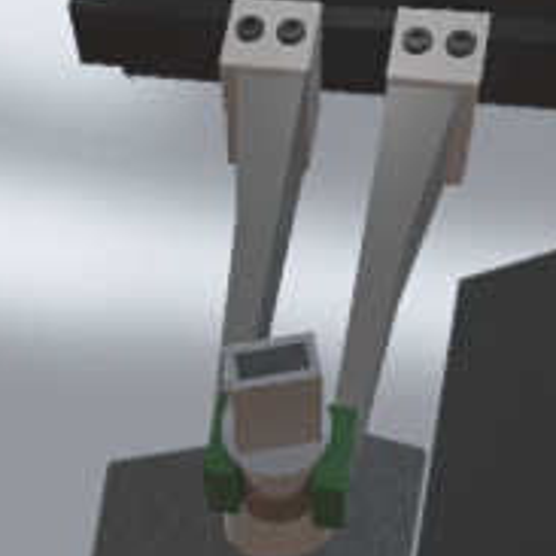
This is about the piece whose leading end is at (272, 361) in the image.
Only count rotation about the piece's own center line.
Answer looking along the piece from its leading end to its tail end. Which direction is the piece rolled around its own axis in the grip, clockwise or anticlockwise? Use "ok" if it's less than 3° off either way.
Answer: anticlockwise
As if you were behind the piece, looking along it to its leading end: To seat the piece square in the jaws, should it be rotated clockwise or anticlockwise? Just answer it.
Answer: anticlockwise
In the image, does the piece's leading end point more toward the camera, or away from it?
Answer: toward
